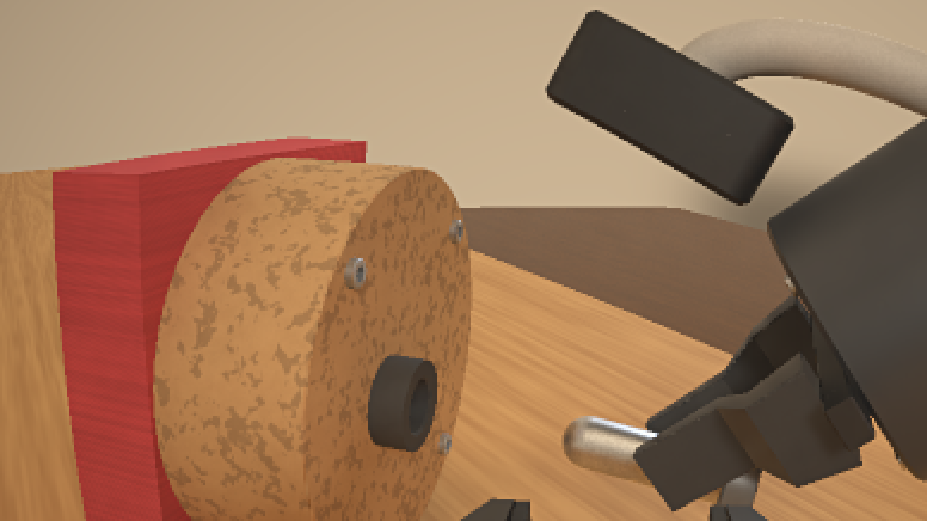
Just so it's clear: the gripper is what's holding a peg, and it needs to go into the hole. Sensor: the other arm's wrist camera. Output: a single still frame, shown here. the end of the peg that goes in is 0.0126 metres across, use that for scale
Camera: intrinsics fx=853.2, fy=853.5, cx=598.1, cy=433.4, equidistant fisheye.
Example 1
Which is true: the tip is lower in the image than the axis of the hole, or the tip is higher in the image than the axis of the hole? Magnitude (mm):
lower, 1 mm
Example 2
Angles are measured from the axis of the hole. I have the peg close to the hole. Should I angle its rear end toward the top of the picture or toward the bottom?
Top
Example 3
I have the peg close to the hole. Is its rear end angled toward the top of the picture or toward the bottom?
Bottom
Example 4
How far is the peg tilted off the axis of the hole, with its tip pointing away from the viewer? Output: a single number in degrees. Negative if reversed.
-1.9
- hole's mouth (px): (420, 406)
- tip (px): (563, 435)
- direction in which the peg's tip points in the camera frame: [-0.96, -0.26, 0.11]
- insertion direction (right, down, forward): [-0.98, -0.17, 0.14]
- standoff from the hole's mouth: 37 mm
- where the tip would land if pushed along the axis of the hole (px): (419, 409)
